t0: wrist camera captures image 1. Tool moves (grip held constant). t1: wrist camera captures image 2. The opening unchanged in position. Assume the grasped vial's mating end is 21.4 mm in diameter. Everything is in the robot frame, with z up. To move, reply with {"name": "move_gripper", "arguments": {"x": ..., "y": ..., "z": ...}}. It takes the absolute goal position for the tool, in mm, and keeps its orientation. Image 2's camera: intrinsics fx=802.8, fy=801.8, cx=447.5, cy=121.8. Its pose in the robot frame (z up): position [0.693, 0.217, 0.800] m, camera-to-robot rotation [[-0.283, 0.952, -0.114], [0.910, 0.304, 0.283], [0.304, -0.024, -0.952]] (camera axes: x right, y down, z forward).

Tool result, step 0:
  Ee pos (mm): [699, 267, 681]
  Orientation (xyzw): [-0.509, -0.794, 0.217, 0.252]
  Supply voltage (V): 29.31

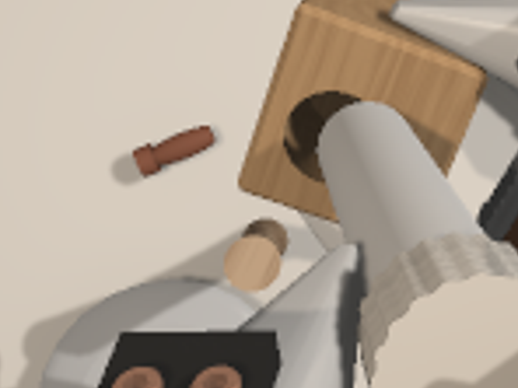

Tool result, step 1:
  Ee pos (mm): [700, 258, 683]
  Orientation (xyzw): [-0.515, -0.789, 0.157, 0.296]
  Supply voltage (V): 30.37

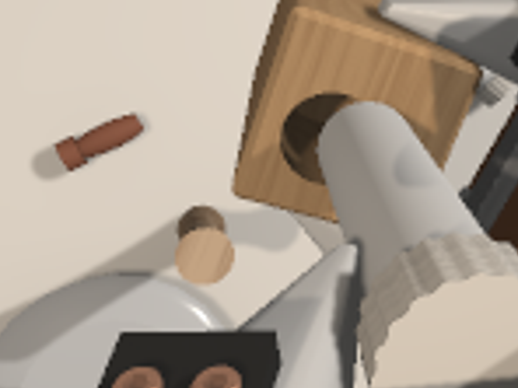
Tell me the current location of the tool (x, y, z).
[700, 258, 683]
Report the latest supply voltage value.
30.37 V
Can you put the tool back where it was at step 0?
{"name": "move_gripper", "arguments": {"x": 699, "y": 267, "z": 681}}
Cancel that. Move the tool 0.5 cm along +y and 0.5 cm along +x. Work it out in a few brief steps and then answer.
Now at [700, 258, 683]
Move by [5, 5, 0]
x: 700 + 5 = 705
y: 258 + 5 = 263
z: 683 + 0 = 683
Answer: {"name": "move_gripper", "arguments": {"x": 705, "y": 263, "z": 683}}
